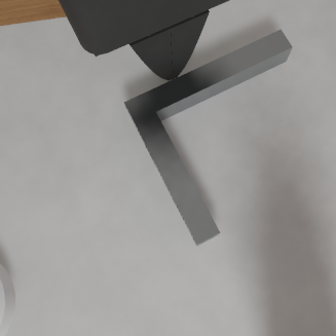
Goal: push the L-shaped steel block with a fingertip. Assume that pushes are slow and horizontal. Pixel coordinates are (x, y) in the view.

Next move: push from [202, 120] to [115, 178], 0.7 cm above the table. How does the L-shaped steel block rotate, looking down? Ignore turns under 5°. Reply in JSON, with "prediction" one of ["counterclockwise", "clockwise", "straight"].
{"prediction": "straight"}
